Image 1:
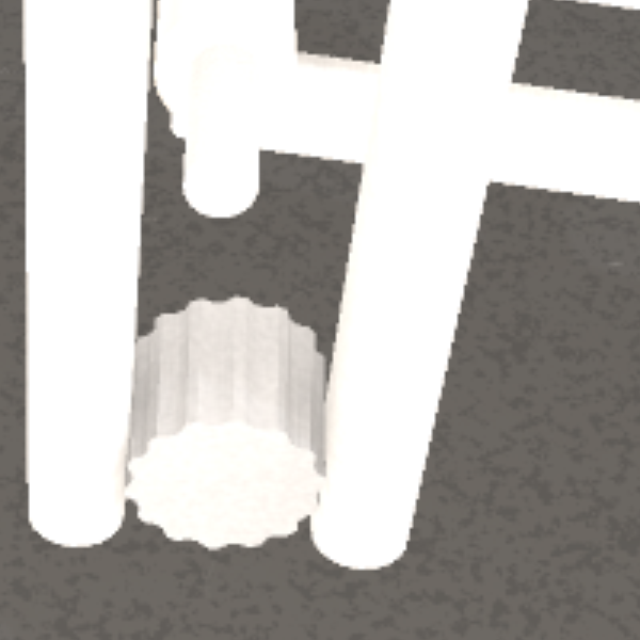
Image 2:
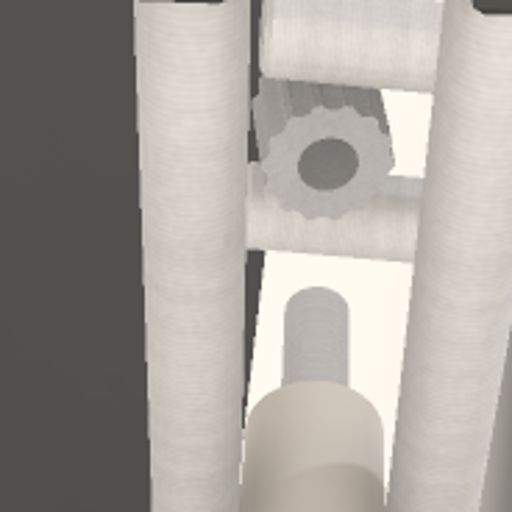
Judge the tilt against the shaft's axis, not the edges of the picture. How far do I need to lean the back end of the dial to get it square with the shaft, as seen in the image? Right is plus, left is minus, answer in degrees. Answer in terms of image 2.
7.0°
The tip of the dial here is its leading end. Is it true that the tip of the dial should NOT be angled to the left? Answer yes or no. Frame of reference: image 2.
no
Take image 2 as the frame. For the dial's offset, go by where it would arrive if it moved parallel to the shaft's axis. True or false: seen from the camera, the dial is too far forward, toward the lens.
True
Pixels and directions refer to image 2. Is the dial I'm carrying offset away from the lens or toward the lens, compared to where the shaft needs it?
It's offset toward the lens.
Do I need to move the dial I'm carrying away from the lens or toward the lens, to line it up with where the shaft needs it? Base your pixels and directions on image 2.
I need to move it away from the lens.
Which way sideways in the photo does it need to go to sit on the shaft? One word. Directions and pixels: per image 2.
left
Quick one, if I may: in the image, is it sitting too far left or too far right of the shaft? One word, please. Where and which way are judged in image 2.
right
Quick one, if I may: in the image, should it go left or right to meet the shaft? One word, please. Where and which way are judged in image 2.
left
